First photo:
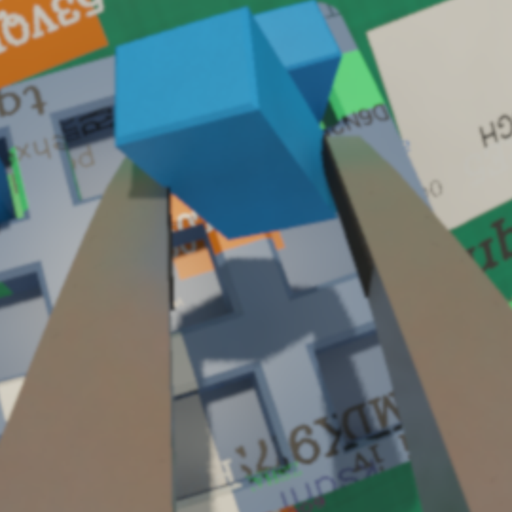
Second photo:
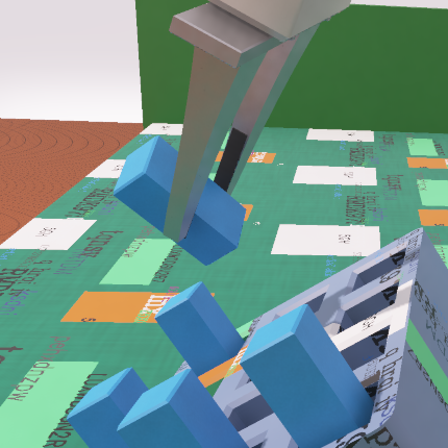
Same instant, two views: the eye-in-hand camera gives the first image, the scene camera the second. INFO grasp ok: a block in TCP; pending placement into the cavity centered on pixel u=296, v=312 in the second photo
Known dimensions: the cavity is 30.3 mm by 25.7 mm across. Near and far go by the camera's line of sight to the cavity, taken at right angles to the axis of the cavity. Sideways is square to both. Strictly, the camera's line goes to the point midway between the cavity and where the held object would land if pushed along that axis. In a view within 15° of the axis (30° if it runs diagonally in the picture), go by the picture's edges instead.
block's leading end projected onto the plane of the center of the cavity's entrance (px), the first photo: (260, 254)
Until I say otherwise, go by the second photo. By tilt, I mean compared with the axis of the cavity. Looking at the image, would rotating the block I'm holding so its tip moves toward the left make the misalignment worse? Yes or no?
No
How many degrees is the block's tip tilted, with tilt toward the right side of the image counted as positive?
15°
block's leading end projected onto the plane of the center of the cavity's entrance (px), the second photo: (289, 328)
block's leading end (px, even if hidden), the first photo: (278, 189)
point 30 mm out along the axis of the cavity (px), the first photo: (352, 186)
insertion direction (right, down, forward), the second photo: [0.50, 0.82, 0.29]
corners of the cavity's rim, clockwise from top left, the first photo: (260, 202), (363, 170), (399, 255), (293, 291)
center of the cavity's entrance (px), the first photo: (330, 228)
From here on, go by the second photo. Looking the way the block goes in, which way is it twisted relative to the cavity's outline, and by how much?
Clockwise, 14°
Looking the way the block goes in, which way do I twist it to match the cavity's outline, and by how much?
Counterclockwise, 14°
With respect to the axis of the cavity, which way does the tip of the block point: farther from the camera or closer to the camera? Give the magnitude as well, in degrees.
farther, 18 deg
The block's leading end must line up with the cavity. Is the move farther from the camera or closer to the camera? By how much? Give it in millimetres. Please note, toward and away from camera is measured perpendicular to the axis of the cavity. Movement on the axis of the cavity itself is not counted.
farther, 19.0 mm
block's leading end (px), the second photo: (227, 238)
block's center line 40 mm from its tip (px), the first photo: (200, 97)
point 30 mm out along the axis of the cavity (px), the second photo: (258, 255)
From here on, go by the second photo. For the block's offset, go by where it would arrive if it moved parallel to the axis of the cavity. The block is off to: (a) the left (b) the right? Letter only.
a
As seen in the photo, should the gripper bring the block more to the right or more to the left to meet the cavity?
It should bring it more to the right.
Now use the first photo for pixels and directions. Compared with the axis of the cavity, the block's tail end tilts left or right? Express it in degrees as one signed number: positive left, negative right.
22
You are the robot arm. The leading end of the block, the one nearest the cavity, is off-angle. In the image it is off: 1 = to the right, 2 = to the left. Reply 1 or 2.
1
